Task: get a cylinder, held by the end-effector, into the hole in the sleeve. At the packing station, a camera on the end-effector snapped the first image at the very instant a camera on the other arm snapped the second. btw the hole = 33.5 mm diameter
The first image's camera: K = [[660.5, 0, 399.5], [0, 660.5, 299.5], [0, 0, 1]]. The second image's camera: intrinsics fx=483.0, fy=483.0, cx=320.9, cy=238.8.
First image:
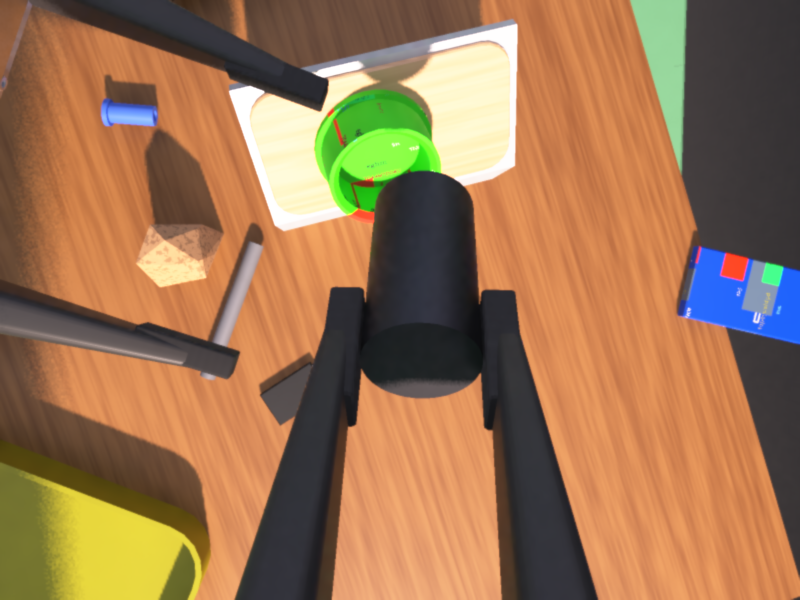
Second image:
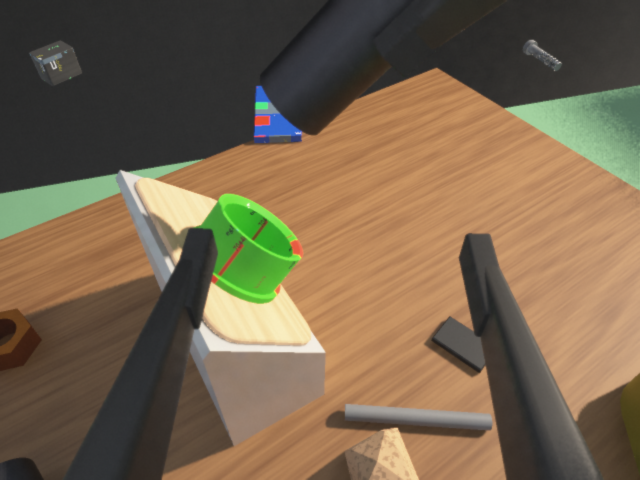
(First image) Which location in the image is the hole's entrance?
[386, 178]

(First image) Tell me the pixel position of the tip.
[424, 211]

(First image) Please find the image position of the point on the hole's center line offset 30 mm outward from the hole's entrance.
[407, 233]

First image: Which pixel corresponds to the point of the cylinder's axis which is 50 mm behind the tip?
[421, 351]

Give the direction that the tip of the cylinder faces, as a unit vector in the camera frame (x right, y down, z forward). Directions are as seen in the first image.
[0.04, -0.73, 0.68]

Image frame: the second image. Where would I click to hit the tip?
[291, 103]

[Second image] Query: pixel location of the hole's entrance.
[262, 226]

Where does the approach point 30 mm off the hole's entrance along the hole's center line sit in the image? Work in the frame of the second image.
[306, 168]

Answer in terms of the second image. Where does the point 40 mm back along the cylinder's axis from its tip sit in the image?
[379, 15]

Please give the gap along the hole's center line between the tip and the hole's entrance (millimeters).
47.3 mm

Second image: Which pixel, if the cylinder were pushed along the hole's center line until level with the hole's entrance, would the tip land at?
[216, 208]

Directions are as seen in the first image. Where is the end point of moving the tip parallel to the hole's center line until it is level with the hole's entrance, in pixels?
[386, 121]

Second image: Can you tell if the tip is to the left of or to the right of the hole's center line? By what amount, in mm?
left, 18.2 mm

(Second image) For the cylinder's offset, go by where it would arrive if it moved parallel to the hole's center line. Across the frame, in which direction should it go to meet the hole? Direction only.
right

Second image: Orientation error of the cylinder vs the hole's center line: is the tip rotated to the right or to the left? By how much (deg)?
left, 9.6°

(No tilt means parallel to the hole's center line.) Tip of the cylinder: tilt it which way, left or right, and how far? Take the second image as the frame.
9.6° to the right

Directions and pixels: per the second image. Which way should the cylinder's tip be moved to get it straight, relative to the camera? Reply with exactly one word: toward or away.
toward

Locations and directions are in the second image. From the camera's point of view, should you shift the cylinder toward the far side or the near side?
The far side

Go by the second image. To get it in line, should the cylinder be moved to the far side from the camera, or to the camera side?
To the far side from the camera, 13.6 mm.
